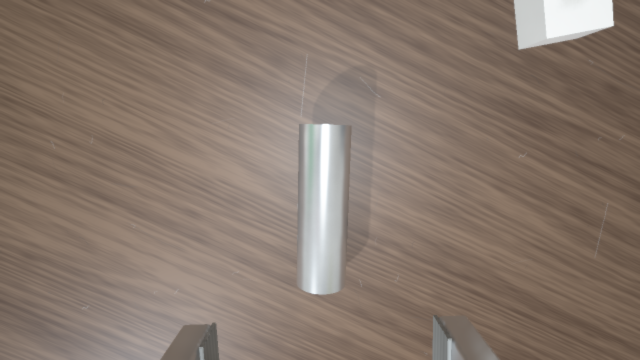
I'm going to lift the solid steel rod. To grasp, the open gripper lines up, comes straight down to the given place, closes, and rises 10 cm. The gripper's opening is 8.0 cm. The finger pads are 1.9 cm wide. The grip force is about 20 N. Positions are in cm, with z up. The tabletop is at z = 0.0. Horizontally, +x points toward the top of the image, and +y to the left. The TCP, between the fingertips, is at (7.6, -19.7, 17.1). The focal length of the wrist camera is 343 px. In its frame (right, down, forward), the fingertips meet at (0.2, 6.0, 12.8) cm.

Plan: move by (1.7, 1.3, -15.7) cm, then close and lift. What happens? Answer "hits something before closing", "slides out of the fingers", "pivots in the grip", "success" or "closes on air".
success
